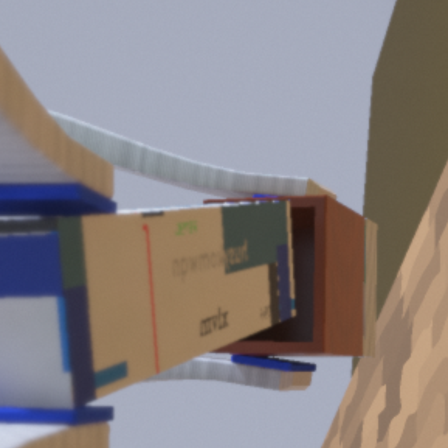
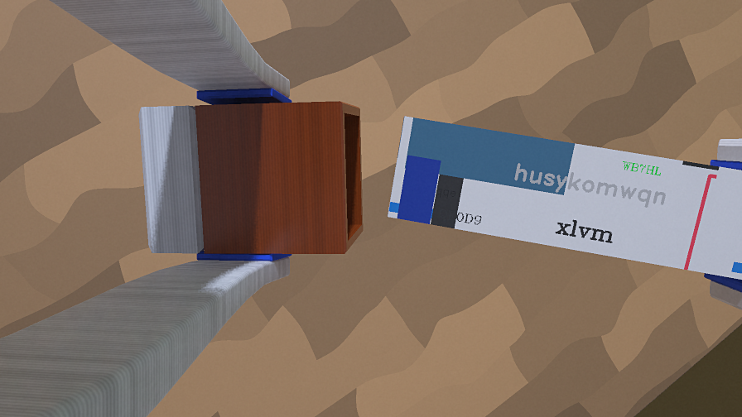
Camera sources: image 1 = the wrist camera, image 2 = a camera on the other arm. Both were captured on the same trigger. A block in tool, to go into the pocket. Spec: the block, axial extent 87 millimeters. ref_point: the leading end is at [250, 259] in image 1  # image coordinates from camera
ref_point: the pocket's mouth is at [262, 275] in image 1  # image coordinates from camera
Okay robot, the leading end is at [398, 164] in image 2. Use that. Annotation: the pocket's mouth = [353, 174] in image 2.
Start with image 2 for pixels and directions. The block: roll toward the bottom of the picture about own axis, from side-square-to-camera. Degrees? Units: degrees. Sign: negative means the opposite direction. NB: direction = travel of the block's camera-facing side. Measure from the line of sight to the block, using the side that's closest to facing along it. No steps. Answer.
4

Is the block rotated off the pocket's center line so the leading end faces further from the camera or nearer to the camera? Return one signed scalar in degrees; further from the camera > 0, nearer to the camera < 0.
-1

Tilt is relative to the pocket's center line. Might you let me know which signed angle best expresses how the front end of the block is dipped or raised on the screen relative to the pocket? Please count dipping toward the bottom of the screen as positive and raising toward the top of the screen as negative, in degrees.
-10°

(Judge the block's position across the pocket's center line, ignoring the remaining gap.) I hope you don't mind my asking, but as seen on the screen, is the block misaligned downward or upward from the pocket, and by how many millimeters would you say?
Upward, 2.1 mm

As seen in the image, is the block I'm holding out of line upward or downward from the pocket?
upward
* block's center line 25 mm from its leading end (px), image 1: [201, 270]
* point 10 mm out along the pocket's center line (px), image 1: [244, 270]
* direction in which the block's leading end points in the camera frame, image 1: [0.30, -0.18, 0.94]
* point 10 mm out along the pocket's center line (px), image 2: [396, 173]
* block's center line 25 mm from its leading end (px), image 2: [506, 182]
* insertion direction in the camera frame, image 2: [-0.99, 0.01, 0.12]
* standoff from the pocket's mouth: 10.2 mm
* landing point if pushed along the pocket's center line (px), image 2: [354, 165]
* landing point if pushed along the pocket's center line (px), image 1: [268, 265]

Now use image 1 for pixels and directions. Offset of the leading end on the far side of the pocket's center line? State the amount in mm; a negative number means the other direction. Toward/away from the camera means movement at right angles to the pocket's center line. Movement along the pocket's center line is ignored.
-0.7

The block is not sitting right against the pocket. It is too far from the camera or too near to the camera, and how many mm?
Too near to the camera, by 0.7 mm.
